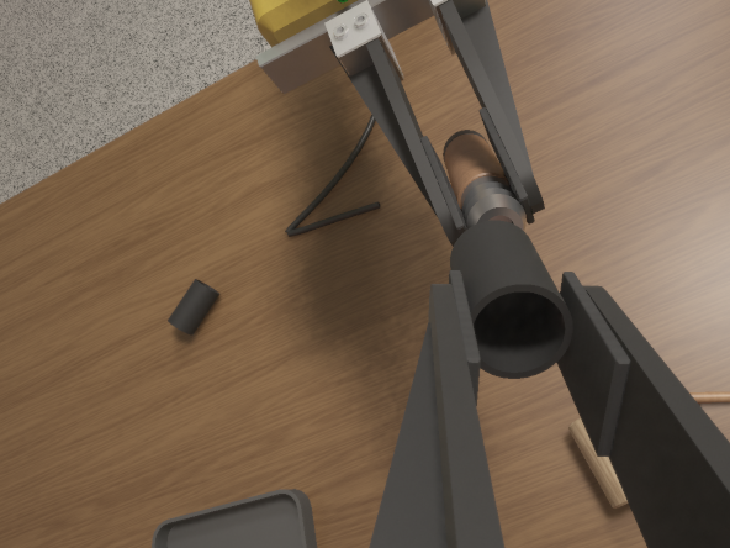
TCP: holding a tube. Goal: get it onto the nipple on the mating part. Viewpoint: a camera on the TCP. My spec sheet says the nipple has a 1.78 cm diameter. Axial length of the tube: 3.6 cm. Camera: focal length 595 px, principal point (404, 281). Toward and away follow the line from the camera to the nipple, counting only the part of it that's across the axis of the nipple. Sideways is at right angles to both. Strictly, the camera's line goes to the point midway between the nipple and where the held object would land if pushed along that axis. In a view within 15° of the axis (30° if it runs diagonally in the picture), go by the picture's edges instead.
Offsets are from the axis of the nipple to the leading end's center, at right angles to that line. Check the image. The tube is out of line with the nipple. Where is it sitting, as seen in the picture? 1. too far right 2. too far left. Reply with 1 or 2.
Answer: 2
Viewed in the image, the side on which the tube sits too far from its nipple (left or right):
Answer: Left
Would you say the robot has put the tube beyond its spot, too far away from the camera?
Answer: No
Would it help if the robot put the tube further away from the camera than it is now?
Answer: Yes
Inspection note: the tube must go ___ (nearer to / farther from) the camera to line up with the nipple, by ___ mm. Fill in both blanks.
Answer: Farther from, 3.1 mm
